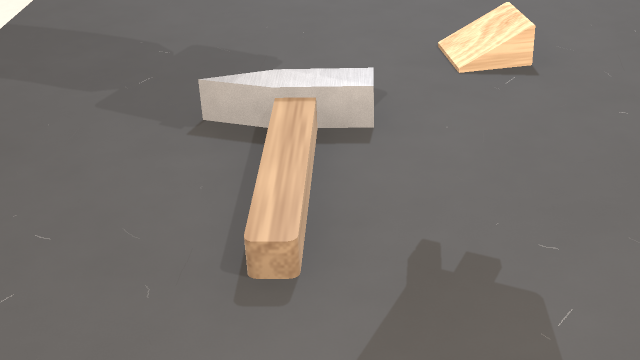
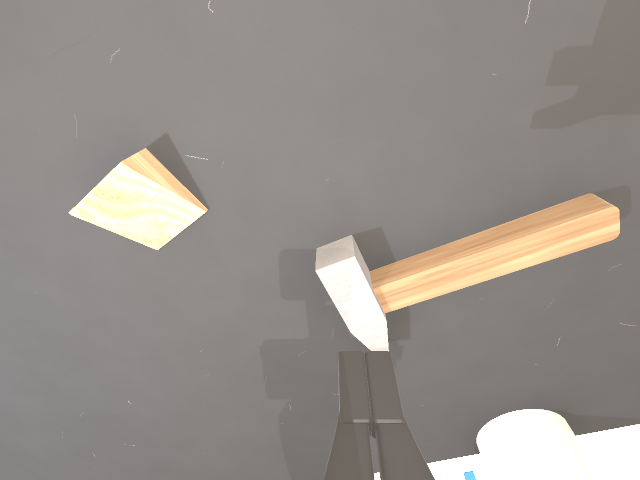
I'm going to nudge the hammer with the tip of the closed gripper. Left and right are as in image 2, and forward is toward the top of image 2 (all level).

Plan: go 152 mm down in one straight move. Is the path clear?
No.
